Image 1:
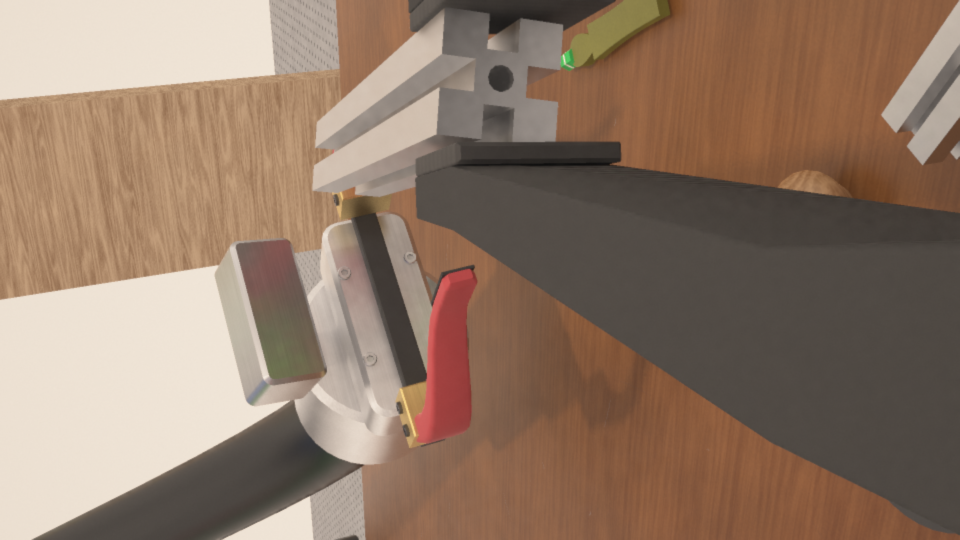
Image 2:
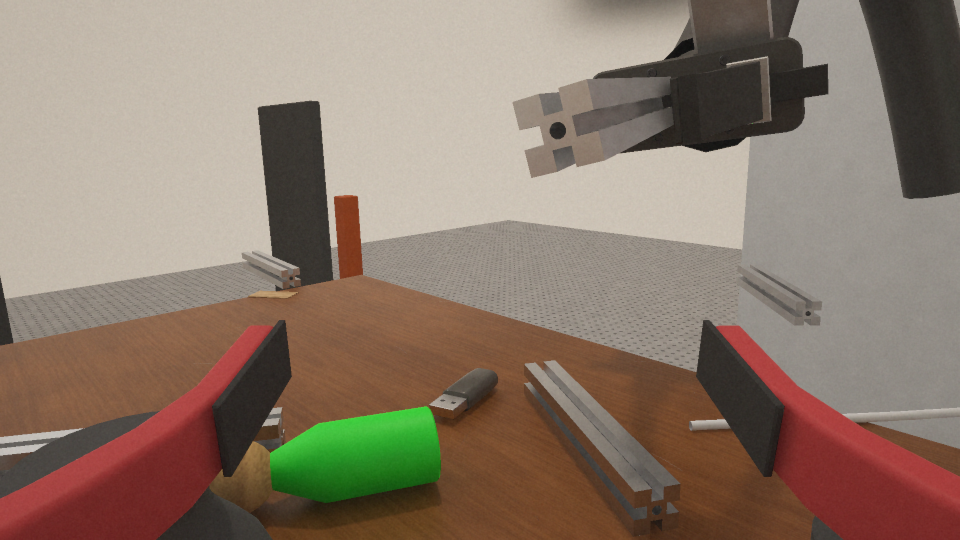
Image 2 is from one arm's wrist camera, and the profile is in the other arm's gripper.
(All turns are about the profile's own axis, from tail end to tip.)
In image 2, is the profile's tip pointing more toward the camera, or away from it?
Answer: Toward
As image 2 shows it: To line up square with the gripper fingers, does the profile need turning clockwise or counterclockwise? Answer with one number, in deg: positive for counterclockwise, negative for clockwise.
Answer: -6
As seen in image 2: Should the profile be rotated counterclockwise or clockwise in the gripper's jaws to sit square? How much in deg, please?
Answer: Clockwise, 6 deg
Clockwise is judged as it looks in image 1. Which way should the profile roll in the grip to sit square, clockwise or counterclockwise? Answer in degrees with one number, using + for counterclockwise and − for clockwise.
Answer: 6
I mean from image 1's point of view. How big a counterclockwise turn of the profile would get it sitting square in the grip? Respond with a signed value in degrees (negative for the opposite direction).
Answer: 6
